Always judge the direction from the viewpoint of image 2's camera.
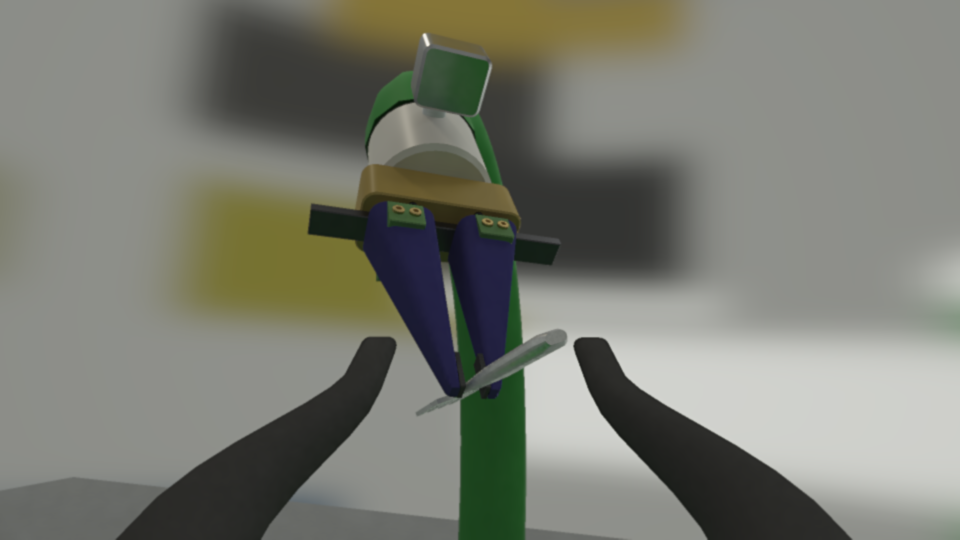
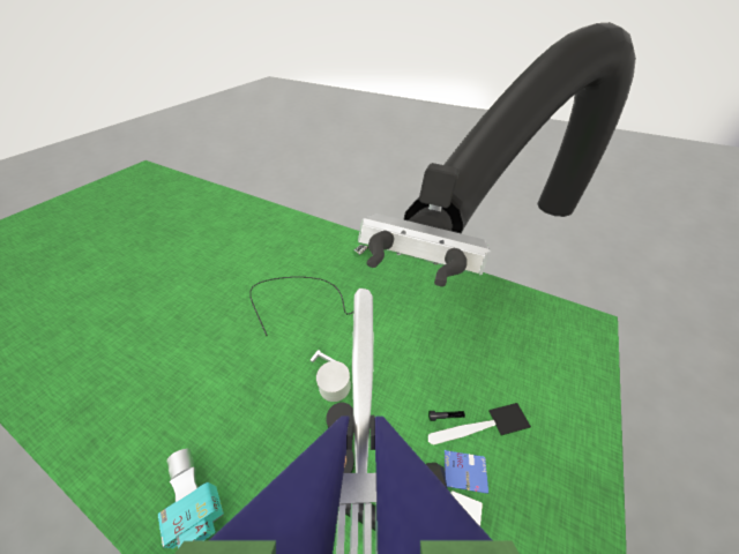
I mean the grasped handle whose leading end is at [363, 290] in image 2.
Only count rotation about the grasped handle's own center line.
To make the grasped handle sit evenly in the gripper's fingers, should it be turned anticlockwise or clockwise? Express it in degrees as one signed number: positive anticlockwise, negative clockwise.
21

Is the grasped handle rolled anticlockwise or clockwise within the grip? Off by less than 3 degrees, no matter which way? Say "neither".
Clockwise
